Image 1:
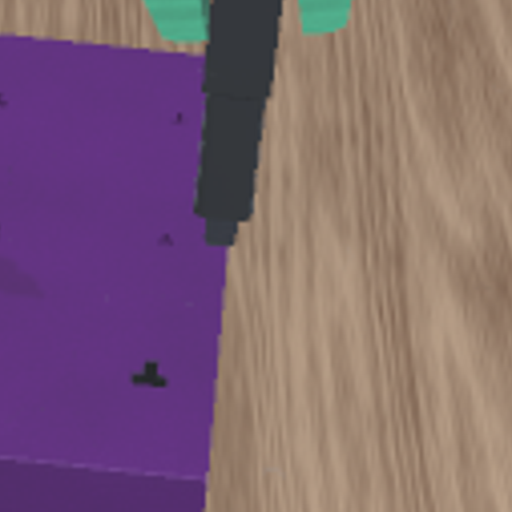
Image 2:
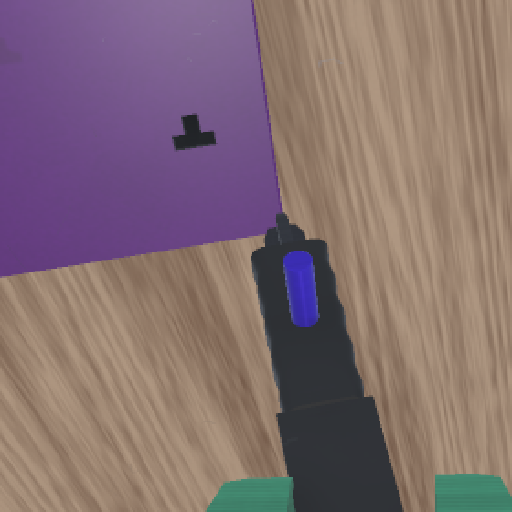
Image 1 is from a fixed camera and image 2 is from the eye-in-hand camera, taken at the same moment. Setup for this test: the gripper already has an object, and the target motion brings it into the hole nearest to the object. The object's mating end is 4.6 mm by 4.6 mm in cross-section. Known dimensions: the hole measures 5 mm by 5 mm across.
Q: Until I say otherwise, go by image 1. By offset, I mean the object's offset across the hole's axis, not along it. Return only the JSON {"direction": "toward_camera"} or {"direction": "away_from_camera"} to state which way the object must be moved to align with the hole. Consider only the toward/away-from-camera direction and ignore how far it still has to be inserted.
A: {"direction": "toward_camera"}
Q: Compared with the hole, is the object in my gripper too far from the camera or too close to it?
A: It's too far from the camera.
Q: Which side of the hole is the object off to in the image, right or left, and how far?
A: Right, 8.0 mm
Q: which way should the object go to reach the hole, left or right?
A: left
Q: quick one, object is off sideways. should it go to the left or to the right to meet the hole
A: to the left
